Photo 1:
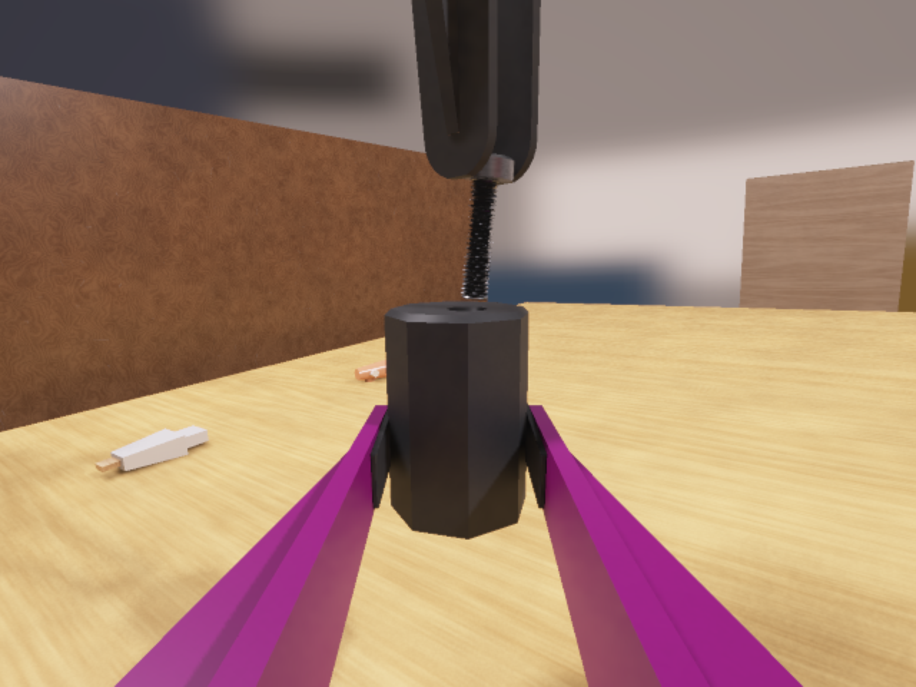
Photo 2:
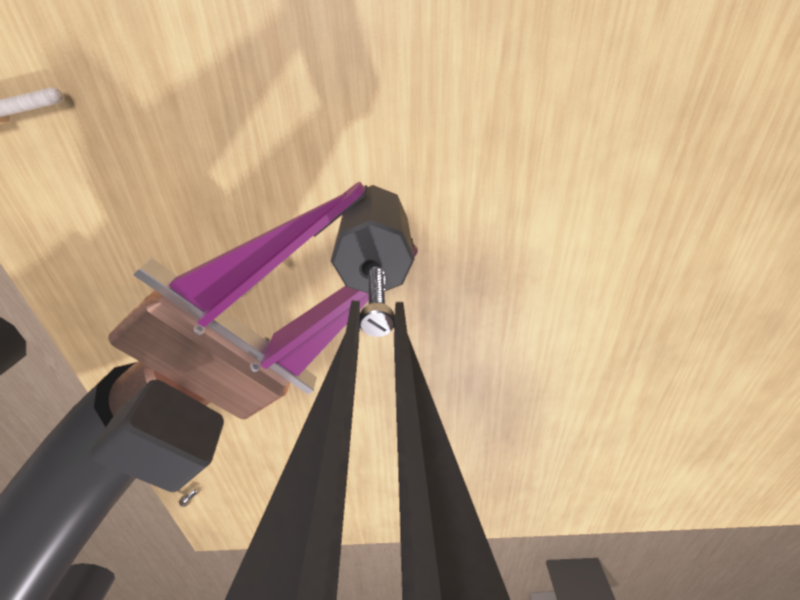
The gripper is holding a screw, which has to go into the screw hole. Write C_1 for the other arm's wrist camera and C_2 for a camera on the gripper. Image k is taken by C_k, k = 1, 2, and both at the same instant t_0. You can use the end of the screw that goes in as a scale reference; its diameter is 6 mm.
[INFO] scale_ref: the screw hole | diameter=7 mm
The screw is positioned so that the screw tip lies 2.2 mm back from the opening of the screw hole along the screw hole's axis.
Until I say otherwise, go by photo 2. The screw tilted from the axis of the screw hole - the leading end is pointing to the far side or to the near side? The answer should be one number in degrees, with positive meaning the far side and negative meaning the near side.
-5.7
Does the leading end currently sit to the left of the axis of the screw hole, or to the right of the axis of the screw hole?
Right
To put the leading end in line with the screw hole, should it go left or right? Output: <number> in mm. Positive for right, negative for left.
-2.3
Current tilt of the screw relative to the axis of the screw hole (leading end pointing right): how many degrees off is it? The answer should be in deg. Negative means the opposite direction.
-1.3
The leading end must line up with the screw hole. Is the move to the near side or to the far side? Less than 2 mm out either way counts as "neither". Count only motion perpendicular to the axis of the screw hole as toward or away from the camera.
neither
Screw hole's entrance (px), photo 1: (466, 308)
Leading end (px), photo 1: (474, 298)
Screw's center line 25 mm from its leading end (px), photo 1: (485, 178)
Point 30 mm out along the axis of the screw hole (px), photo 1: (466, 162)
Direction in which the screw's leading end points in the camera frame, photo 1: [-0.08, 0.97, 0.22]
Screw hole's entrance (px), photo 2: (370, 269)
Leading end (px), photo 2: (376, 272)
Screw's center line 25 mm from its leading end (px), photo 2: (377, 316)
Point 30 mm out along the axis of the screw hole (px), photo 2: (368, 315)
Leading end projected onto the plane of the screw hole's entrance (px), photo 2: (376, 270)
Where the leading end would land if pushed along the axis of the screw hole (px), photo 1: (474, 307)
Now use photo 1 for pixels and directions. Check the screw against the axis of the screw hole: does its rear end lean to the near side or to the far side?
Near side
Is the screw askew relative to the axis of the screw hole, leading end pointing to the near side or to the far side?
Far side
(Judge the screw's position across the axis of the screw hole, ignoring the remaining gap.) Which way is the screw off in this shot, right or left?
It's off to the right.
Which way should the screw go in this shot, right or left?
It should go left.
